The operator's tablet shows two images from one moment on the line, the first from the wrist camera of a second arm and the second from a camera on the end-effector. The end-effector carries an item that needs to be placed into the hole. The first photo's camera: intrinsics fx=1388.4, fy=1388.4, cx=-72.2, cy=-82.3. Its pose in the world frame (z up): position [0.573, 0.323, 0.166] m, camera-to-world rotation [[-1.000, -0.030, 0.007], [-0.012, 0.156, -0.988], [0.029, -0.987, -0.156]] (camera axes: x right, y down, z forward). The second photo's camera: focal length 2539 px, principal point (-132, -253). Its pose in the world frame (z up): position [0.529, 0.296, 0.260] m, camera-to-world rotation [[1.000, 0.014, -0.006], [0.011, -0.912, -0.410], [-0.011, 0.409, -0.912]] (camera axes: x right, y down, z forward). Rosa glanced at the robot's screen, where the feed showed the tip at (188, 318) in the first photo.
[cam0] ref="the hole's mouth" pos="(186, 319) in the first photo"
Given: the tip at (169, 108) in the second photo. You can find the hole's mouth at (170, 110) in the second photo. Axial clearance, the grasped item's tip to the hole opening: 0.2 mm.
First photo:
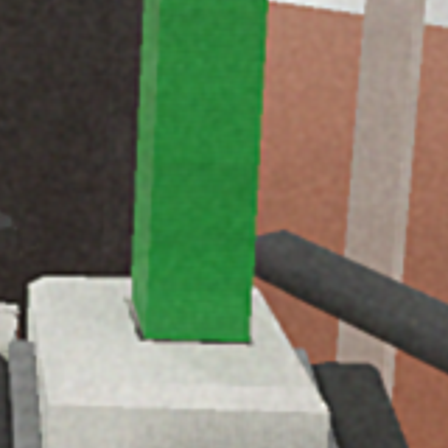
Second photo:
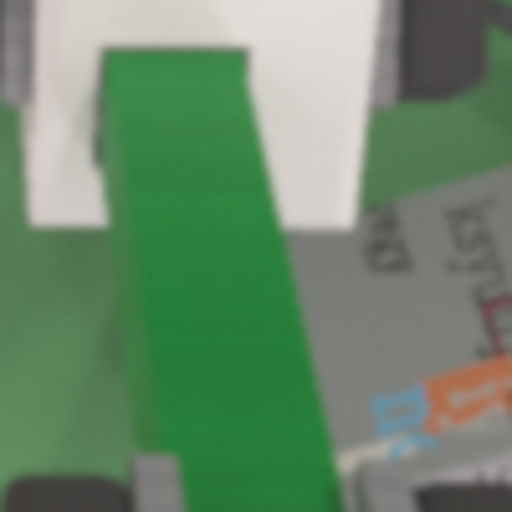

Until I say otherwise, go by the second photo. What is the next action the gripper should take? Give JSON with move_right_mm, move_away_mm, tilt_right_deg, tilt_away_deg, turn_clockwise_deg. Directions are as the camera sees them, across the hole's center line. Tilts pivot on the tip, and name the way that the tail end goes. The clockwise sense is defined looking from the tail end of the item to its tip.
{"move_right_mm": 0.0, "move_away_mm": 0.2, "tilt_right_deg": 0, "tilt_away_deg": 0, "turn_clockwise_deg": 0}
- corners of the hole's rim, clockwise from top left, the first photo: (125, 296), (229, 299), (252, 344), (140, 340)
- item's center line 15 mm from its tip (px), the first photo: (196, 160)
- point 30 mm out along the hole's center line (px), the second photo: (221, 402)
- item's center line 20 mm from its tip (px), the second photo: (202, 292)
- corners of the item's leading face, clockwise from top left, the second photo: (105, 50), (242, 52), (232, 165), (98, 163)
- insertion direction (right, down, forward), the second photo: [0.01, -0.44, 0.90]
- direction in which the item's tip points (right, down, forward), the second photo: [0.01, -0.44, 0.90]
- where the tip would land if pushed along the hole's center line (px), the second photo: (169, 107)
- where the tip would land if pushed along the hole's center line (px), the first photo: (188, 320)

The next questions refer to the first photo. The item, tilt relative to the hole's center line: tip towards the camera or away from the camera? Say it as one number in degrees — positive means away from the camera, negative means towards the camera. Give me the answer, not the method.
0
